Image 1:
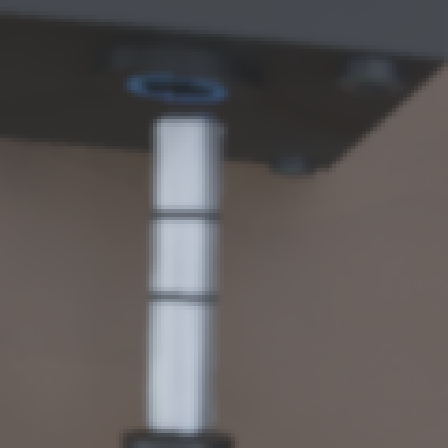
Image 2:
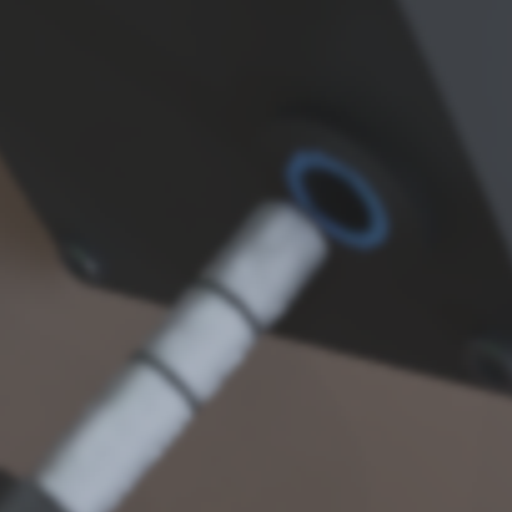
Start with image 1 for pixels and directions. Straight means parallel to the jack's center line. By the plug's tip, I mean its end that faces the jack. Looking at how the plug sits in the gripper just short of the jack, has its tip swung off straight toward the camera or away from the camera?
Its tip has swung 2.7° toward the camera.
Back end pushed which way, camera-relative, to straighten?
Toward the camera.
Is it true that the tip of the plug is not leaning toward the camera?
No
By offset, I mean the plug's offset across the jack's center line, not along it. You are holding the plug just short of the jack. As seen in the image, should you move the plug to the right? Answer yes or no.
No
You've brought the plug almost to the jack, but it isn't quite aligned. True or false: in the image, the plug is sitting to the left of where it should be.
False
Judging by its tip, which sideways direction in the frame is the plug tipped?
Left
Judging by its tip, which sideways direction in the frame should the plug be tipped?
Right
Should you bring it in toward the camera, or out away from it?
In toward the camera
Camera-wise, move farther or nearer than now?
Nearer
